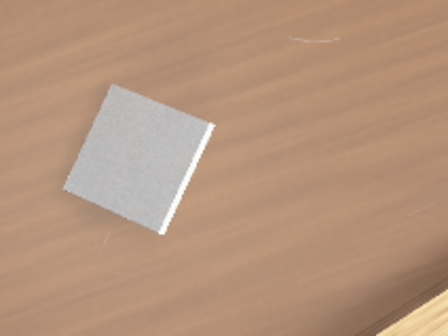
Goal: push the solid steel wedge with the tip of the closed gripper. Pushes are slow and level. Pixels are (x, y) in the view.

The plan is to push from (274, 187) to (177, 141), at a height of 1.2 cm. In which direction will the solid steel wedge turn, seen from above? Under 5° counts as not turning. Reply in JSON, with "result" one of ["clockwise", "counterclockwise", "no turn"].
{"result": "counterclockwise"}
